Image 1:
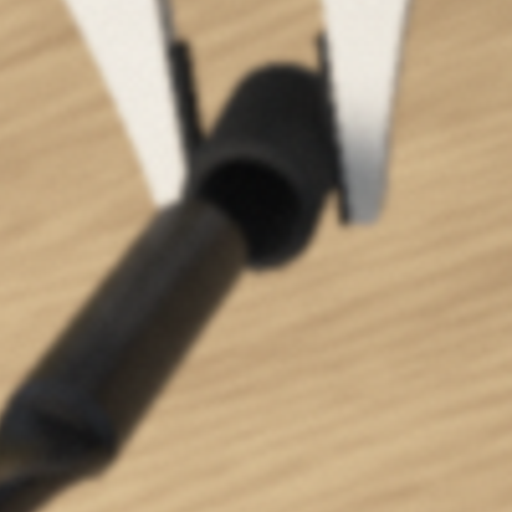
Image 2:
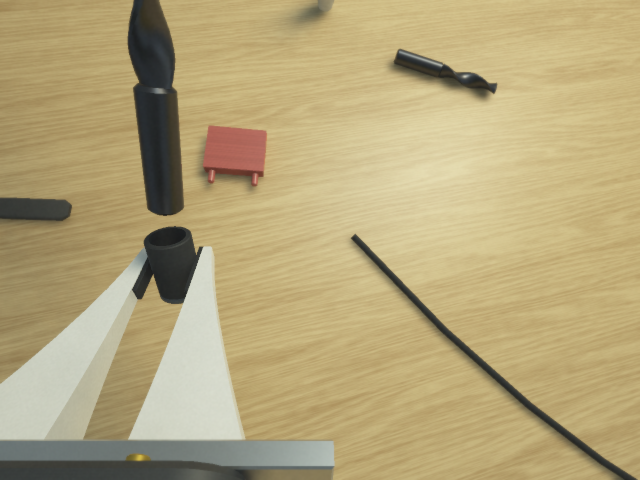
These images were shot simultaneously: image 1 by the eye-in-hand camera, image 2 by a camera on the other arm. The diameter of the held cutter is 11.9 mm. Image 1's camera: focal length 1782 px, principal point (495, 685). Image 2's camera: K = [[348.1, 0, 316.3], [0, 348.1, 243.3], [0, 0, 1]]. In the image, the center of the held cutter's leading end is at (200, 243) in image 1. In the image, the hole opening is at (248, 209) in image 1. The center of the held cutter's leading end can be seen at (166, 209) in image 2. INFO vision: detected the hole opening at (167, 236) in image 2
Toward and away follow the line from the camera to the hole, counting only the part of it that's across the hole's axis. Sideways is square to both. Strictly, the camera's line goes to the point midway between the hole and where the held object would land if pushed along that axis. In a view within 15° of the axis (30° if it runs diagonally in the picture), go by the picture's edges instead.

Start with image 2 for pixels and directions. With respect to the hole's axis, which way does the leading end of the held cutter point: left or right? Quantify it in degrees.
8° left
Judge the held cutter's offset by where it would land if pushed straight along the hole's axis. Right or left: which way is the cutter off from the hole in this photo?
It's off to the right.
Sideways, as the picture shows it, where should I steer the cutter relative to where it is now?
Further left
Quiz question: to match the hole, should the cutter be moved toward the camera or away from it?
Away from it
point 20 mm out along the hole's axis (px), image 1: (211, 287)
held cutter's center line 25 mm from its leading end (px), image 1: (115, 358)
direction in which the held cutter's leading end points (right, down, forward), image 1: [0.23, -0.65, 0.72]
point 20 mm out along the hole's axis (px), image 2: (154, 186)
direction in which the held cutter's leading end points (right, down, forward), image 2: [-0.14, 0.85, 0.50]
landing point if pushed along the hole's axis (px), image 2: (173, 238)
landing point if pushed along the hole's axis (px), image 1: (223, 198)
